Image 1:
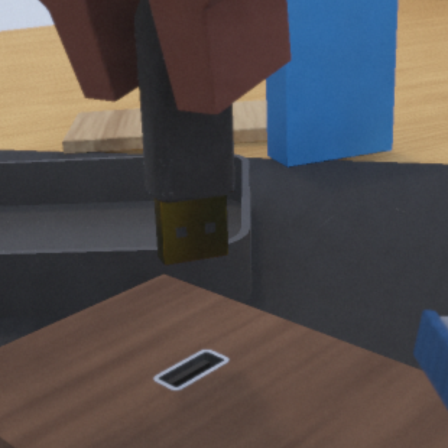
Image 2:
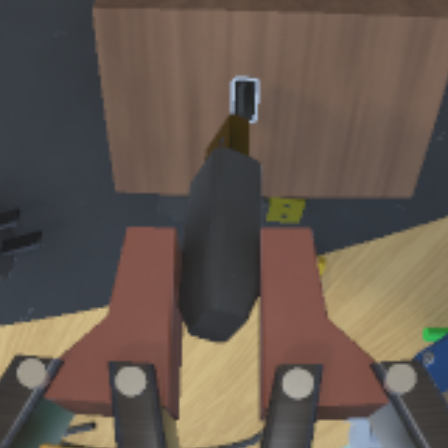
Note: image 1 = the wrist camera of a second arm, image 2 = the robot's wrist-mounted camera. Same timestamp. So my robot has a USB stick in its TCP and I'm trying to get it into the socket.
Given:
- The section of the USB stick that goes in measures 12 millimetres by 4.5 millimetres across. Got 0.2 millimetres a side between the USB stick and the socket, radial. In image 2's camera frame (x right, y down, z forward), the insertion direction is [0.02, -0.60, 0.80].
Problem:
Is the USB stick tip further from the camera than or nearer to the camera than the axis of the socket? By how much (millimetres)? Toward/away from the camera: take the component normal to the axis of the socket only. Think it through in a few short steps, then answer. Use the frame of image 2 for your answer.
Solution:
Image 2: leading end at (227, 135), socket at (244, 100)
Image 1: leading end at (193, 256), socket at (191, 369)
Let g be the gap along the axis, d the offset away from image 2's camera, and s the offset to the right in image 2
s ≈ -3.9 mm
In image 2 it looks 7.3 mm out along the axis: 0.64 g + 0.77 d + 0.02 s = 7.3
In image 1 it looks 19.7 mm out along the axis: 0.86 g - 0.36 d - 0.37 s = 19.7
Solving: g = 18.7 mm, d = -6.0 mm
Final answer: 6.0 mm nearer
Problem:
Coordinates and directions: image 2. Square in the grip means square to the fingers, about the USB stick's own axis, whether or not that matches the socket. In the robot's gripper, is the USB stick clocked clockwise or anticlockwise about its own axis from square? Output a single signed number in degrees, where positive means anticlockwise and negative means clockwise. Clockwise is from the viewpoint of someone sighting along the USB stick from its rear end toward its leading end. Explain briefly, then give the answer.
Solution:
Across its leading end, its midline runs from (217, 131) to (236, 139)
Square in the fingers, that would run from (216, 135) to (237, 135)
So it's rolled about 29° clockwise
Final answer: -29
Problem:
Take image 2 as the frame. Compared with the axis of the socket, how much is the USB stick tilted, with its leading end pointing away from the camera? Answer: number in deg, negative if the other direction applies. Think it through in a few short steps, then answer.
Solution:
If it were straight, the USB stick would be seen about 43° from end-on
It's seen about 41° from end-on
Its rear end leans 43 - 41 = 2° nearer to the camera, so its leading end points further from the camera
Final answer: 2
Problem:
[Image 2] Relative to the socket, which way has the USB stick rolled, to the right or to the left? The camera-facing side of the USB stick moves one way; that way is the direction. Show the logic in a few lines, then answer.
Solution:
Across its leading end, its midline runs from (217, 131) to (236, 139)
Matched to the socket, that would run from (216, 134) to (237, 135)
So it's rolled about 26° to the right
Final answer: Right
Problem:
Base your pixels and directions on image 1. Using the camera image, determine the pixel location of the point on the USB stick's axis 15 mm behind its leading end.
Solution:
(189, 174)
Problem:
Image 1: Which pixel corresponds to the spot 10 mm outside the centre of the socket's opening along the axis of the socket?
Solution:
(188, 319)
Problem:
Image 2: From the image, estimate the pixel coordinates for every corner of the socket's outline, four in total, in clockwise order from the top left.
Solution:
(235, 80), (256, 80), (253, 120), (233, 119)
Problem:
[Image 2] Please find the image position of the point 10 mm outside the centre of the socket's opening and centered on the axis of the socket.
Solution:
(245, 128)
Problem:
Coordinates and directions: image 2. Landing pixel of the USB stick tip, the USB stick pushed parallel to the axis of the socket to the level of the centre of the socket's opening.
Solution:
(228, 80)
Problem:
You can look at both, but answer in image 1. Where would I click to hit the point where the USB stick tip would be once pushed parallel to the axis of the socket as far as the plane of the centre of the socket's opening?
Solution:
(198, 348)
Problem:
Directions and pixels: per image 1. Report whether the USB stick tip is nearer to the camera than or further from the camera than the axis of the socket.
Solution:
Further
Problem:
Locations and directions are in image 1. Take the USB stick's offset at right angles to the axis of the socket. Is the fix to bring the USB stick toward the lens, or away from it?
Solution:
Toward the lens, 7.1 mm.
